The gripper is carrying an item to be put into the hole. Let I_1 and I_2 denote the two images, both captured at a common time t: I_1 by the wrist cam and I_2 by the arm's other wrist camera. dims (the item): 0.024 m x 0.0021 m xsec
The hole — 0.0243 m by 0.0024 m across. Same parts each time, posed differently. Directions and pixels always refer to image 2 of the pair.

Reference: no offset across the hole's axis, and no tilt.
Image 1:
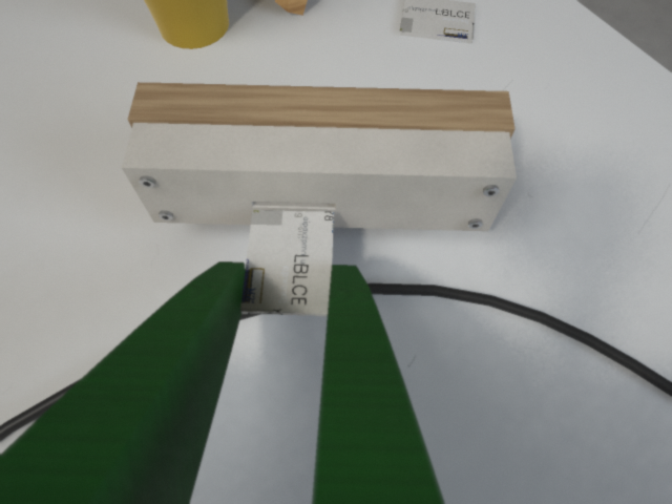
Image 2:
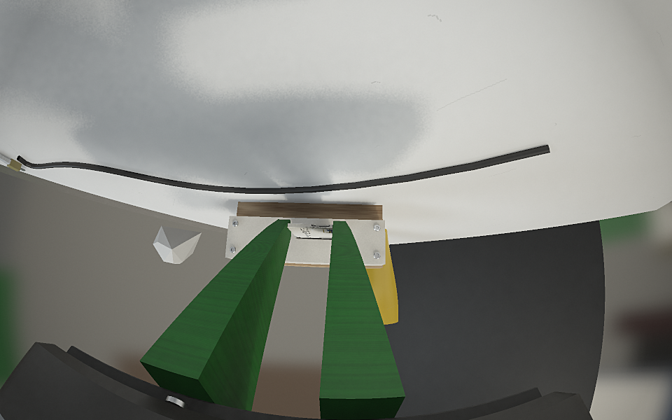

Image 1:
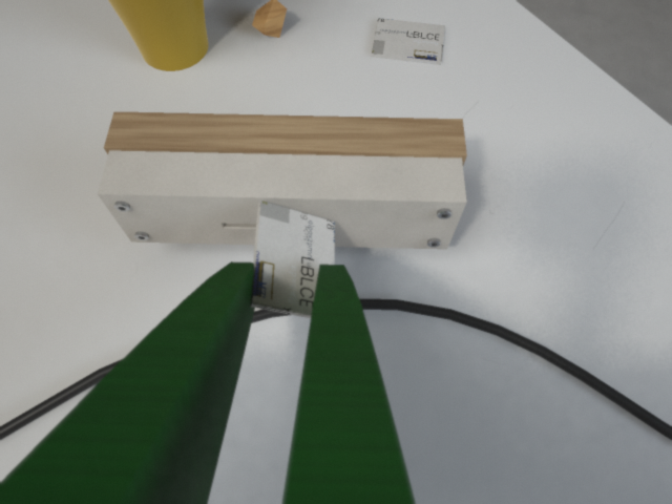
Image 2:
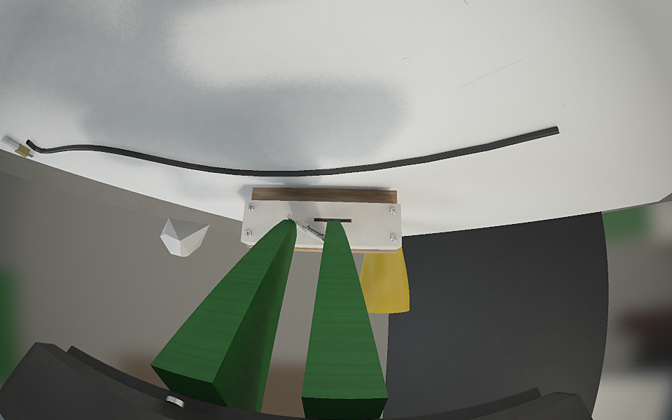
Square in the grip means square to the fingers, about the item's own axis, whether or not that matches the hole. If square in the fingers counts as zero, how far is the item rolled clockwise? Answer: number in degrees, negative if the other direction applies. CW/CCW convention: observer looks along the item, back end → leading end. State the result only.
29.0
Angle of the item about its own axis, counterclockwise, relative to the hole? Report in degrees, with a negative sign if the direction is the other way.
-29.1
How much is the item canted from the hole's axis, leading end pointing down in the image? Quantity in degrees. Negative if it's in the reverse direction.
-0.4
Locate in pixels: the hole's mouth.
(332, 220)
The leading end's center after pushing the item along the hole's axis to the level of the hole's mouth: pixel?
(313, 236)
